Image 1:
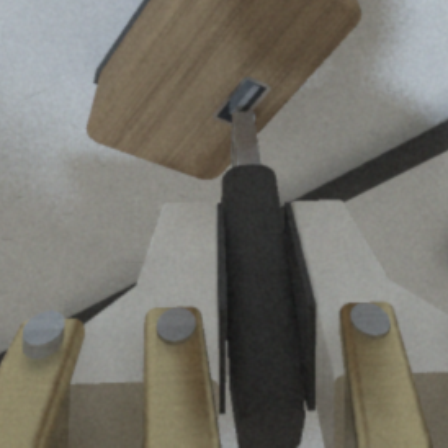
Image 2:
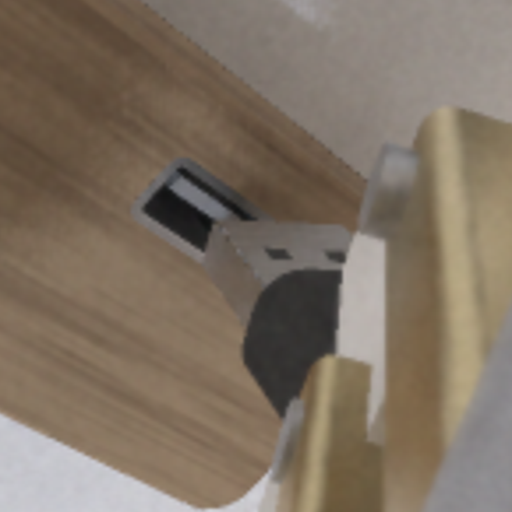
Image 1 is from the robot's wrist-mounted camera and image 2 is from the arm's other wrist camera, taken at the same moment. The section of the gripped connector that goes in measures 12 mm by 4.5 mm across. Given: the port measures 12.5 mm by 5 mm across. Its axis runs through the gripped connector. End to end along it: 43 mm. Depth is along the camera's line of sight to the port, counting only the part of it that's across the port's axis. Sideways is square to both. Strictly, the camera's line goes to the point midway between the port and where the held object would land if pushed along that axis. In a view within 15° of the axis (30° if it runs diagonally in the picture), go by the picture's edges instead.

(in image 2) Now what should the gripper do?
Swing the gripped connector's tail end 3° away from the viewer, pivoting on its tip. Twist it 30° clockwise, as seen from its tail end. Move the gripped connector 3.1 mm to the left and 2.8 mm toward the viewer. Then push it straight in.
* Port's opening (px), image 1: (241, 102)
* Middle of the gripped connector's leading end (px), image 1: (242, 131)
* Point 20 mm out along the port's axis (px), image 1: (246, 201)
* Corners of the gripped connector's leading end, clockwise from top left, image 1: (232, 111), (254, 110), (251, 151), (230, 152)
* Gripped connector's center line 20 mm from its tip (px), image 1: (252, 236)
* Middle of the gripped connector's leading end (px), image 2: (273, 244)
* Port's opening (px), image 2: (210, 222)
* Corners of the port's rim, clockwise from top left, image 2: (180, 164), (278, 234), (238, 276), (138, 210)
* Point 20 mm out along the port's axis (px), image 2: (309, 363)
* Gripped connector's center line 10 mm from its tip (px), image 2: (322, 308)
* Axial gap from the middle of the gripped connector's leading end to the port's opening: 3.7 mm
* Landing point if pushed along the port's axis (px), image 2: (256, 221)
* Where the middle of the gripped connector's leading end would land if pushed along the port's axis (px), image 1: (241, 116)

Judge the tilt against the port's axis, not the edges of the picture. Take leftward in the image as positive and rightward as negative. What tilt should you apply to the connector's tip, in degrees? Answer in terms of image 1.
-2°

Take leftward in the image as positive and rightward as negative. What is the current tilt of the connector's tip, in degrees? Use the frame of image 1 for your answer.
2°

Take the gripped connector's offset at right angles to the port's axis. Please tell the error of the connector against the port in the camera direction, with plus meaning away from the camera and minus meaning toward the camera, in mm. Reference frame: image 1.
+4.2 mm

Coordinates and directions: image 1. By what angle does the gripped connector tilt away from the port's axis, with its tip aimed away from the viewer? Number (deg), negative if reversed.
1
